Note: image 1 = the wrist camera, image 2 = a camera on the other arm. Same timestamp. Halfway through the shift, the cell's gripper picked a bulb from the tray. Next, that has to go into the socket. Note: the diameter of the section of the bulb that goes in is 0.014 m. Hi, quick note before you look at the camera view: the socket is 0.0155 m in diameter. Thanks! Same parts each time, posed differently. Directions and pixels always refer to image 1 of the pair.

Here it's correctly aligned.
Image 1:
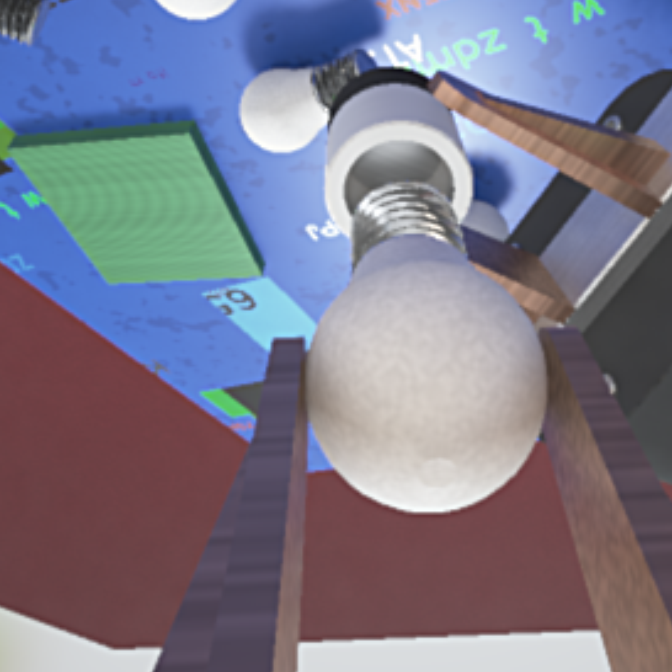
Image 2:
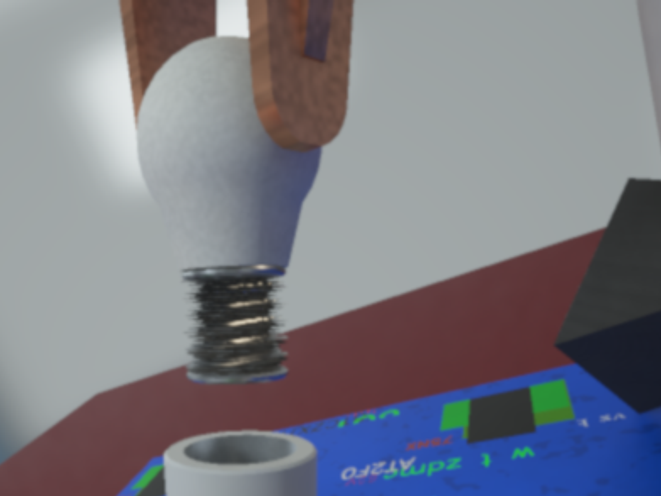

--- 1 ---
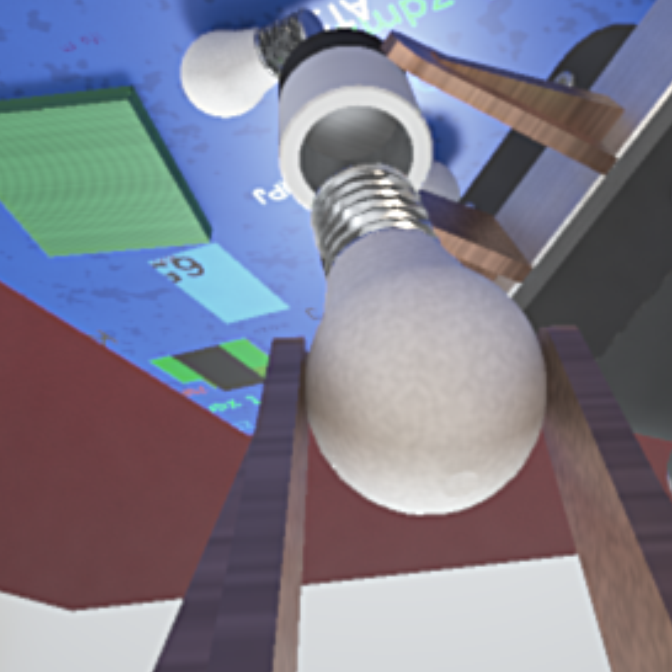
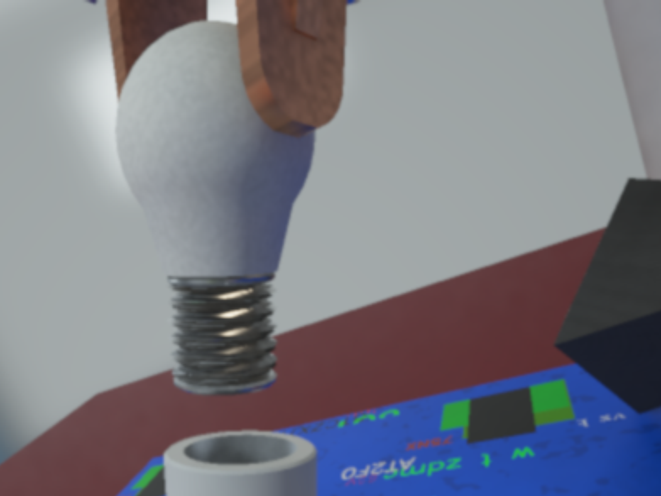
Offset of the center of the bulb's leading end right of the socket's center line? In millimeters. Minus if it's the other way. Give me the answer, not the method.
-0.4
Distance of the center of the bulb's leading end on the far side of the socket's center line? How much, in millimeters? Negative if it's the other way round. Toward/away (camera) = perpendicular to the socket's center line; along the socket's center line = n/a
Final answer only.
+1.9
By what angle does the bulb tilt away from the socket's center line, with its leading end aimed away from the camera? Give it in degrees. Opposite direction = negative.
-5
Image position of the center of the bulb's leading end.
(363, 207)
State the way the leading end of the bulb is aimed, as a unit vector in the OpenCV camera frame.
[-0.23, -0.50, 0.84]

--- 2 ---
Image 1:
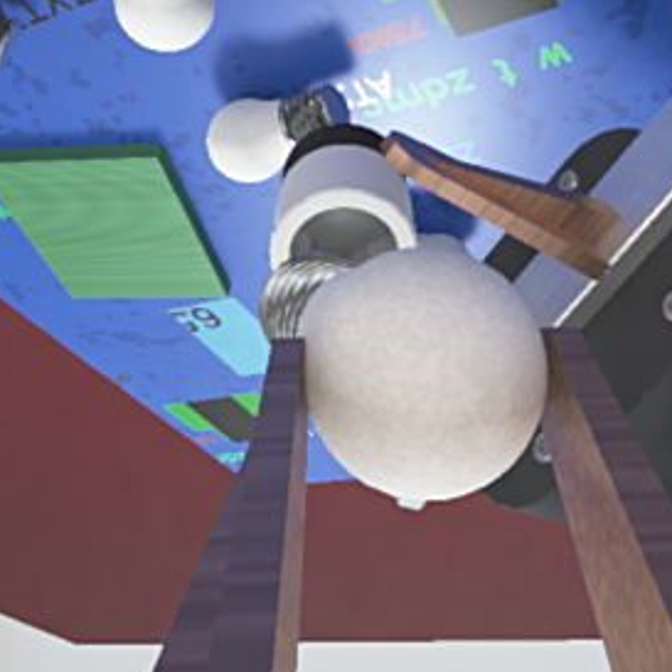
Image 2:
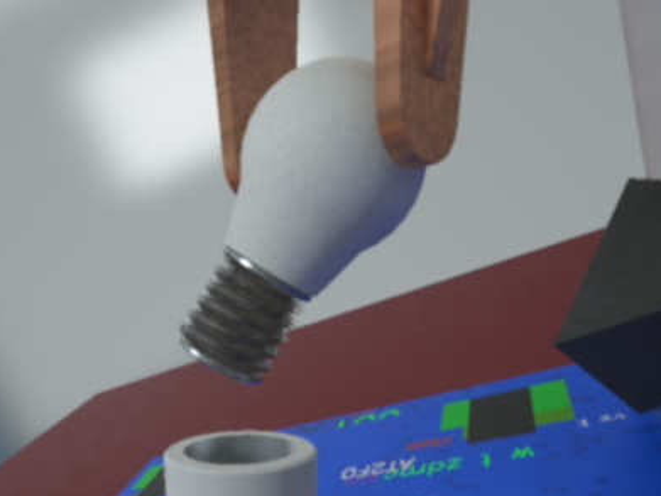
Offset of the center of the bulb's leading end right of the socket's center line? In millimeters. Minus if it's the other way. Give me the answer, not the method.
-4.5
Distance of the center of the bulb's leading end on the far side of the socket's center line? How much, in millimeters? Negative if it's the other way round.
0.0
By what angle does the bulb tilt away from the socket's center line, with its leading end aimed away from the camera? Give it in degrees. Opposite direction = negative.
+23
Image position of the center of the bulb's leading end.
(308, 305)
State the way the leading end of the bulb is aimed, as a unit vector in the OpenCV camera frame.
[-0.47, -0.02, 0.88]

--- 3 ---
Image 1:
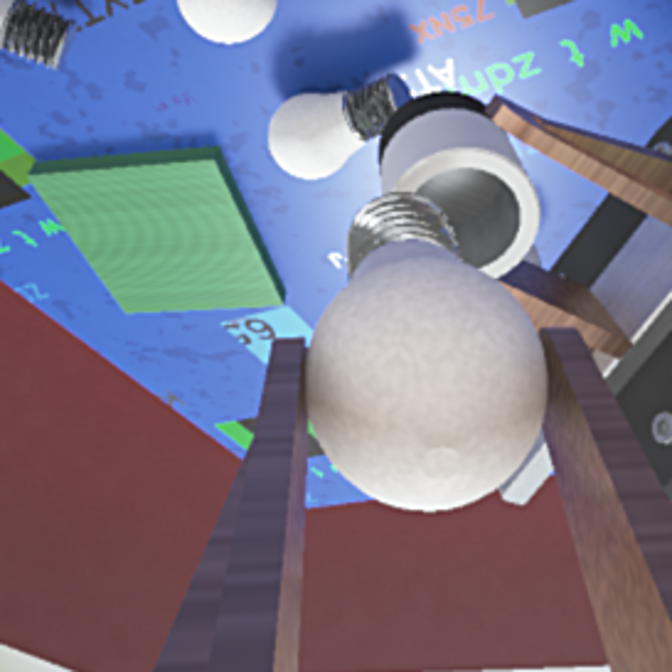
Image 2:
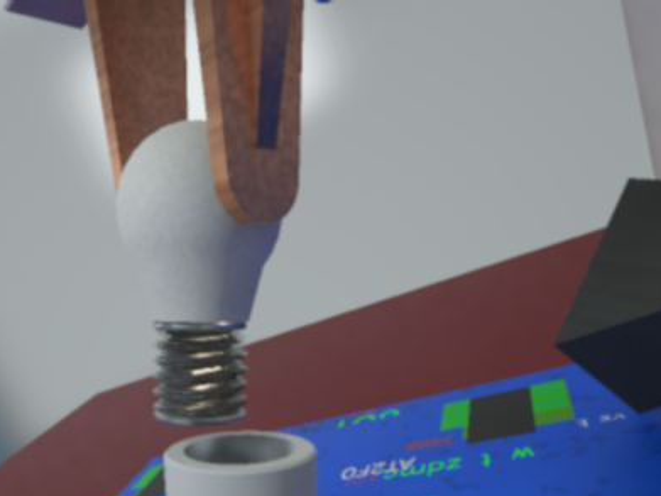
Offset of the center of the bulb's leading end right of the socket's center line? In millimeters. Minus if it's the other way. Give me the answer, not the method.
-8.6
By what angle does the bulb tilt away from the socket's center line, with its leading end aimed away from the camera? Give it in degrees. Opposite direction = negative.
+2
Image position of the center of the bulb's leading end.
(399, 239)
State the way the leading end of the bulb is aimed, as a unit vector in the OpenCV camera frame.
[-0.07, -0.33, 0.94]

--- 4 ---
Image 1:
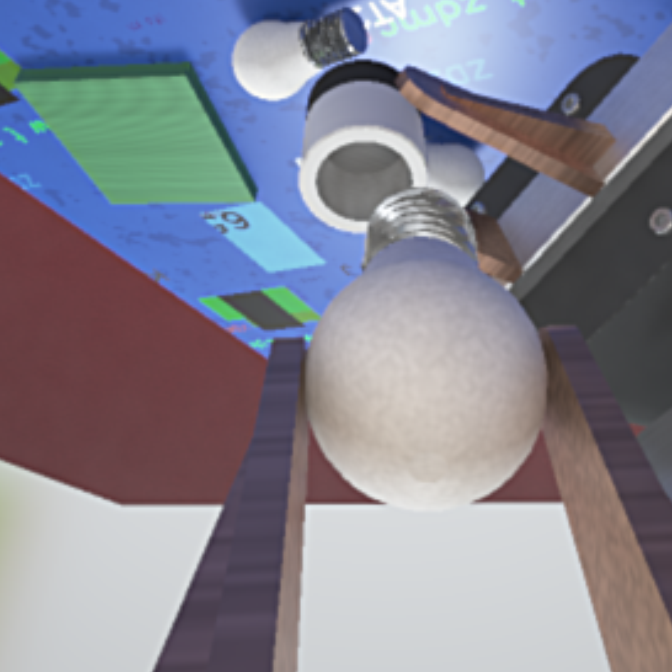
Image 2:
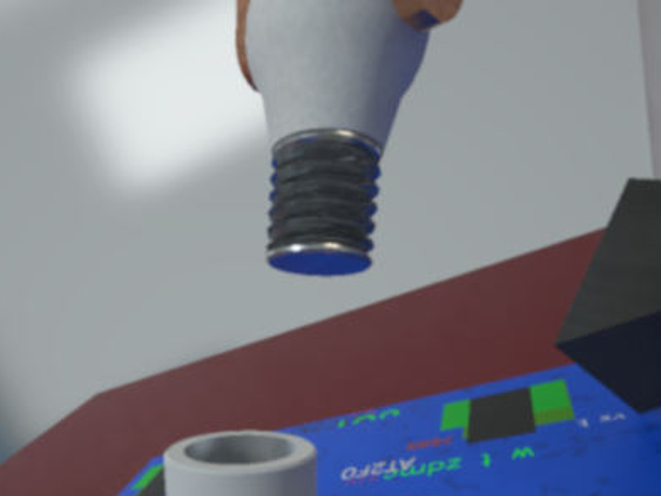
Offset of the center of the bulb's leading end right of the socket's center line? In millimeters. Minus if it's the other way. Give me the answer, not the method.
+7.4
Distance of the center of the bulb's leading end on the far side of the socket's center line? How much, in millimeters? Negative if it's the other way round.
-7.9
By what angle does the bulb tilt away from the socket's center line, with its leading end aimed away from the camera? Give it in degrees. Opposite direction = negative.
+10
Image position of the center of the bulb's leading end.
(419, 233)
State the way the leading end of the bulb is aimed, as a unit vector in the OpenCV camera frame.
[0.02, -0.36, 0.93]
